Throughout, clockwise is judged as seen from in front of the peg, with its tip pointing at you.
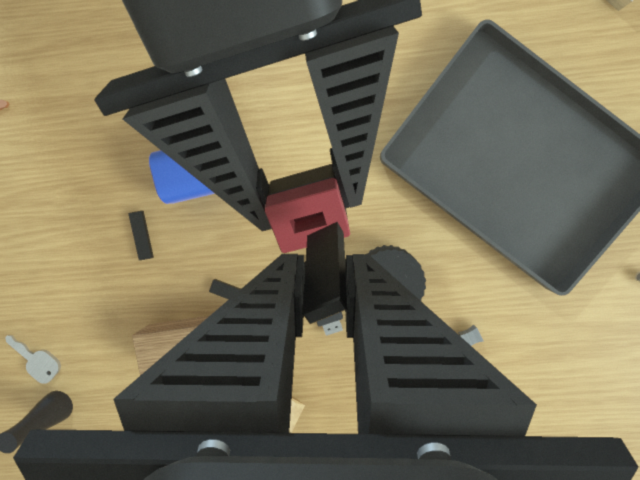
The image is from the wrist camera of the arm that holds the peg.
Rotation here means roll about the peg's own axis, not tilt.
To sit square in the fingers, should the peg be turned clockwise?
no

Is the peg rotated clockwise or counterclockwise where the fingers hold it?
clockwise
